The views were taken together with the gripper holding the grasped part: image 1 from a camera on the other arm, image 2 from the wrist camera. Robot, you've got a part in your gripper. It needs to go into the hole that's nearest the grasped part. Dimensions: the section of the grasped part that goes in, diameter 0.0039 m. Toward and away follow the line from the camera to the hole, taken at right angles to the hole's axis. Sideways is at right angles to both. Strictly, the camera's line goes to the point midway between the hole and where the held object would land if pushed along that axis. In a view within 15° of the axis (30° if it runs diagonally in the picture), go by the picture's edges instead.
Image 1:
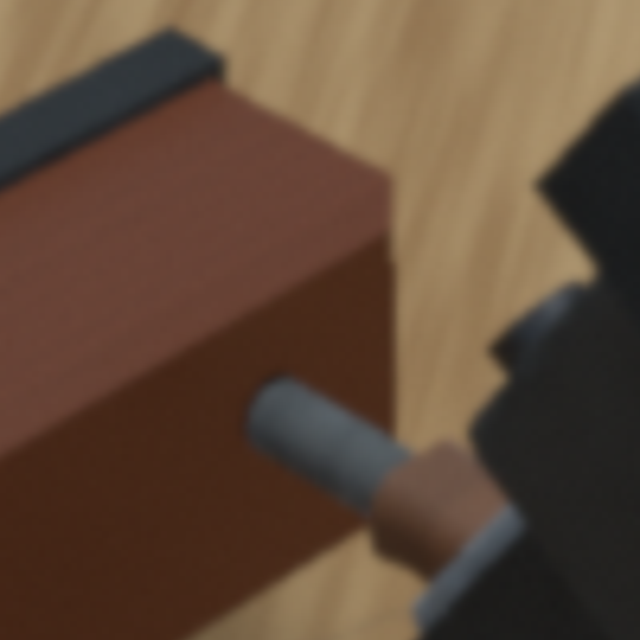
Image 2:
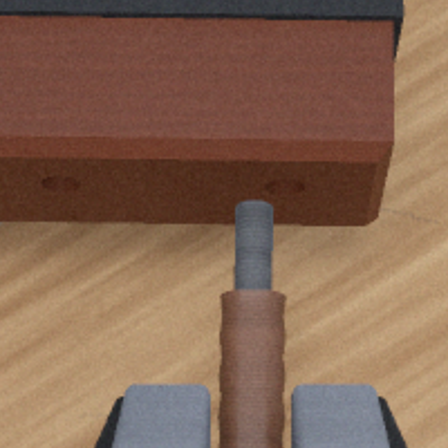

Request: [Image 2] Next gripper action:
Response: Move the part 3.2 mm to the right and 3.3 mm away from the viewer. Then guide it straight in.
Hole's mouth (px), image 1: (269, 412)
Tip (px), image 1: (273, 415)
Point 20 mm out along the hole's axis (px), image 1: (558, 582)
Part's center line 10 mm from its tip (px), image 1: (417, 500)
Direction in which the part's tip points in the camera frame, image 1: [-0.70, -0.28, 0.66]
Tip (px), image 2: (254, 206)
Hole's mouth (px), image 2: (285, 187)
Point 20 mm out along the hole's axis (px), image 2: (283, 369)
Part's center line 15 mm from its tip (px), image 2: (252, 346)
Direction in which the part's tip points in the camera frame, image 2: [0.01, -0.96, 0.29]
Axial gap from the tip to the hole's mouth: 3.6 mm
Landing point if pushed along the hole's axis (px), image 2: (254, 174)
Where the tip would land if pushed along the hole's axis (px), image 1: (222, 385)

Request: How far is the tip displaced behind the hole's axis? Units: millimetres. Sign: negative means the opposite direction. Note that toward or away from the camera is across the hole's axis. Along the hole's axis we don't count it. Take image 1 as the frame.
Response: -4.6

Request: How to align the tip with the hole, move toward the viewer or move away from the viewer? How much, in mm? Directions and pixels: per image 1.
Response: 4.6 mm away
